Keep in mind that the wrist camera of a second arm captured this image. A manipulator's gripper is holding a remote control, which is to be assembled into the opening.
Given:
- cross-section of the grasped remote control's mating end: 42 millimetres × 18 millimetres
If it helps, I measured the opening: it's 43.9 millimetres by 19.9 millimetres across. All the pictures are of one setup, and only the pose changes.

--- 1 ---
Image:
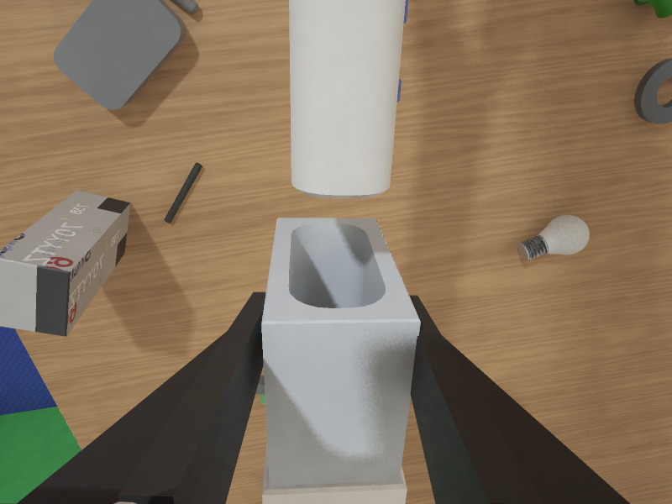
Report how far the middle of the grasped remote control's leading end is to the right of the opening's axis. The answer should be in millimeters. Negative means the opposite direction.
0.0
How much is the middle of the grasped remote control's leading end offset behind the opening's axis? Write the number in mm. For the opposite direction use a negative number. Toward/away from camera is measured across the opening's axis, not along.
0.0
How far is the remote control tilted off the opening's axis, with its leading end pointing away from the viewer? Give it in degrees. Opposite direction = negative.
0
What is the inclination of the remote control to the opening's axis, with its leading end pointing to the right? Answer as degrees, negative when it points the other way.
0
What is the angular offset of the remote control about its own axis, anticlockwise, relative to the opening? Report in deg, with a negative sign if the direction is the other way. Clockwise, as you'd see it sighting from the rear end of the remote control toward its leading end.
0
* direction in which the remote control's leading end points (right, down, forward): [-0.03, 0.91, 0.42]
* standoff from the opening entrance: 20.7 mm

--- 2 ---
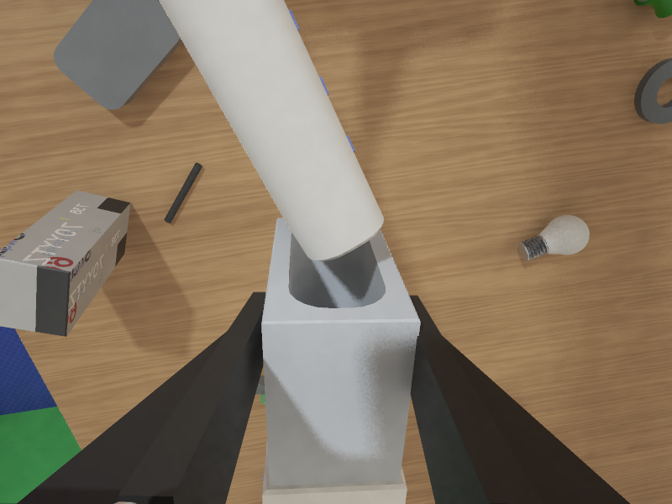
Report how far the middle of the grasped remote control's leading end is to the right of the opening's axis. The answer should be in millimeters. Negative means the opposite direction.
-0.9
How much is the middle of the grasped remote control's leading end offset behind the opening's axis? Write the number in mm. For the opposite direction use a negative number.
6.3
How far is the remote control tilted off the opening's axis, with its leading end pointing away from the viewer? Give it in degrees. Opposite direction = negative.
2
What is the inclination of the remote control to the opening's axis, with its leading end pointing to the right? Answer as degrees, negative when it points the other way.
27
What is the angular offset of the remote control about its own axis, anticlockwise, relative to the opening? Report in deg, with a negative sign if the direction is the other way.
13
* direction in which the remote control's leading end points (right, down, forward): [0.43, 0.81, 0.41]
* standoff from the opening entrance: 6.2 mm

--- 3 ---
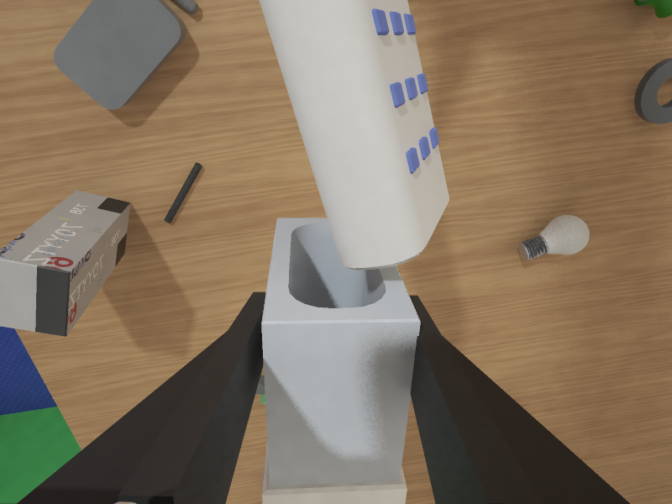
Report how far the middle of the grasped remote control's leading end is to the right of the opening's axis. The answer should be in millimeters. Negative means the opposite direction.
15.3
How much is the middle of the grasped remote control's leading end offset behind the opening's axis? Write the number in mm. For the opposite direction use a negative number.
2.7
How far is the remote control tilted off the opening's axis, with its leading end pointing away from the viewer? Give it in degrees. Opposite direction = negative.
-4
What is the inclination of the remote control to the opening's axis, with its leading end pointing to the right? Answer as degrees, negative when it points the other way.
19
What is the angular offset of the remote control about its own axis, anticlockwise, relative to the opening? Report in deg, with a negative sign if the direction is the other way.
-27
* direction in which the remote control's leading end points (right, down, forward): [0.28, 0.90, 0.32]
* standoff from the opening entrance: 6.8 mm
